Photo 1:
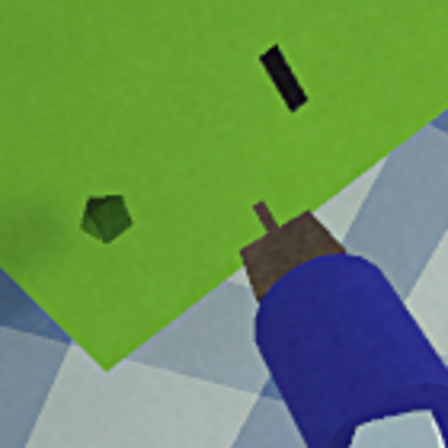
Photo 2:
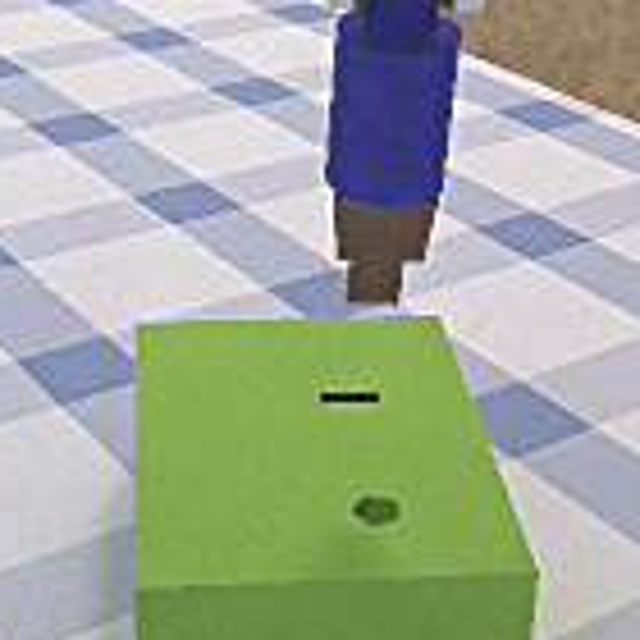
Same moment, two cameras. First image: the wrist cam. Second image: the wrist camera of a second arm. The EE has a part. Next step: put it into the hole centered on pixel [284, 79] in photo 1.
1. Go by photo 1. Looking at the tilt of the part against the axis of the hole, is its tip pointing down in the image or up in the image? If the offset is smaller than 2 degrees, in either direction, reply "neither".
Up
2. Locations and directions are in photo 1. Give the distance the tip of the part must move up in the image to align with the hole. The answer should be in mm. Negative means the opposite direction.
6.3
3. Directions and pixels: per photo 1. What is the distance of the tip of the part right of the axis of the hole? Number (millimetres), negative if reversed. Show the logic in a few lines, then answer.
Tip at (270, 226), hole at (284, 79)
Gap along the axis ≈ 22.3 mm
Pushed straight in, it lands at (202, 147)
Its miss has a component of 88.5 px left
Scale that way ≈ 7.73 px/mm
Offset = 88.5 / 7.73 = 11.4 mm
Answer: -11.4
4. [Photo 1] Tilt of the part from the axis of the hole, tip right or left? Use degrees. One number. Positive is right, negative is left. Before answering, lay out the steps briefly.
Tip at (270, 226)
30 mm back along its center line: (367, 392)
If it were straight, that would be at (392, 368)
The difference has a component of 25.0 px left
At about 10.05 px/mm, that's 25.0 / 10.05 = 2.5 mm
Its rear end leans asin(2.5 / 30) = 5° that way, so its tip points right
Answer: 5
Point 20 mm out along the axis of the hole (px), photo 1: (353, 142)
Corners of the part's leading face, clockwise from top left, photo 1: (251, 205), (262, 198), (288, 246), (278, 252)
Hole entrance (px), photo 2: (349, 397)
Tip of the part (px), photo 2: (372, 301)
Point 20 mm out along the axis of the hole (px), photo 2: (355, 273)
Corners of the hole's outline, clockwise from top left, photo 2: (321, 394), (376, 392), (378, 401), (323, 402)
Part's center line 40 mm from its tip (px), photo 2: (399, 18)
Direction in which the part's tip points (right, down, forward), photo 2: [-0.06, 0.88, 0.48]
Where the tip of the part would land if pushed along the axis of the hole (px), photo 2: (365, 446)
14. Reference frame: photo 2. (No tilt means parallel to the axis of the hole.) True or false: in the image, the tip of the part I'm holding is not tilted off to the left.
False
